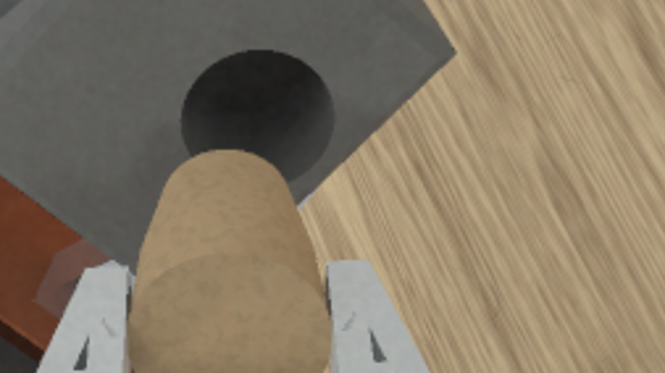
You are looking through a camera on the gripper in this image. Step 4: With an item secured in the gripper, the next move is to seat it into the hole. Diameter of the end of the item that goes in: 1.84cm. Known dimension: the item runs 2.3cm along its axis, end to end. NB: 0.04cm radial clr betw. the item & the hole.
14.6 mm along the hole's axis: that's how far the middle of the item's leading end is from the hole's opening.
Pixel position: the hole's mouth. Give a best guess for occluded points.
(257, 120)
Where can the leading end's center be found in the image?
(226, 206)
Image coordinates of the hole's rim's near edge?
(247, 50)
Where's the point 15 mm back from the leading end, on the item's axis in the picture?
(228, 290)
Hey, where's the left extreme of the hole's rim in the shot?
(181, 132)
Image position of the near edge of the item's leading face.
(216, 150)
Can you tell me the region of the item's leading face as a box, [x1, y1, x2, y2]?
[161, 149, 291, 261]
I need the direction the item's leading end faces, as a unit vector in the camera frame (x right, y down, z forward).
[0.00, -0.34, 0.94]
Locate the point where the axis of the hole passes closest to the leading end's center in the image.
(269, 180)
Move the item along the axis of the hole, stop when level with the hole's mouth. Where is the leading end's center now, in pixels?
(218, 145)
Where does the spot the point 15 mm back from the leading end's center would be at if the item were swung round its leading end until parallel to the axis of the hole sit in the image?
(235, 285)
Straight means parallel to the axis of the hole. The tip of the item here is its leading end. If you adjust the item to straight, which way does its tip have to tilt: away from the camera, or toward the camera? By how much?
Away from the camera, 1.6 degrees
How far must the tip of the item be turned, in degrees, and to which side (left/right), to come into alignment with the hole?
3.0 degrees, left
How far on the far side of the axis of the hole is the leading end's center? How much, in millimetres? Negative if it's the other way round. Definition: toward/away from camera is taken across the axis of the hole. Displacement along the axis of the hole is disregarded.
2.5
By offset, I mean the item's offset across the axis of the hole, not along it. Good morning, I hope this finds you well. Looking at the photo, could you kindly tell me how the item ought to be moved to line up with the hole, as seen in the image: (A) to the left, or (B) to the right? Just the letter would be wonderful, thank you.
B
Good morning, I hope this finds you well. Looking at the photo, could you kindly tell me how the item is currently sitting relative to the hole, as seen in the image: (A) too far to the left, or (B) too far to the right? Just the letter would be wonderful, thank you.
A
